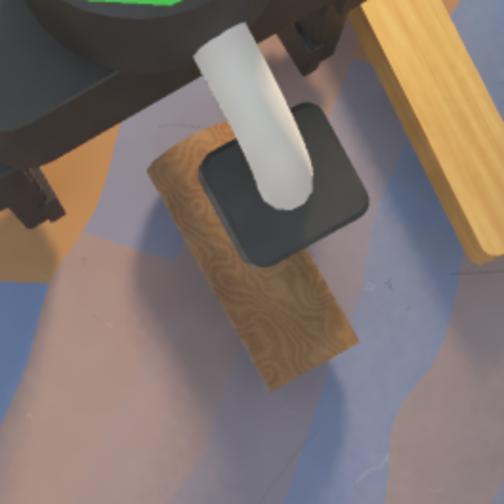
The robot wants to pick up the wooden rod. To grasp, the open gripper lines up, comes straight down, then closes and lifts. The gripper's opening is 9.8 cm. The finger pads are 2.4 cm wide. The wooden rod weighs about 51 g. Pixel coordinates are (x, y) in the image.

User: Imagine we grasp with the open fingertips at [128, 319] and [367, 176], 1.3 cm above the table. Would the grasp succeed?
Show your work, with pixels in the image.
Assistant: Way in: clear.
The fingers overlap it by 2.2 cm from their tips.
Width at the pads: 3.5 cm
Once gripped, the pads press on it head-on.
Weight: about 51 g
Center of mass: [251, 256], 0.4 cm horizontally from the middle of where it's gripped
The pads can hold that.
Answer: Yes
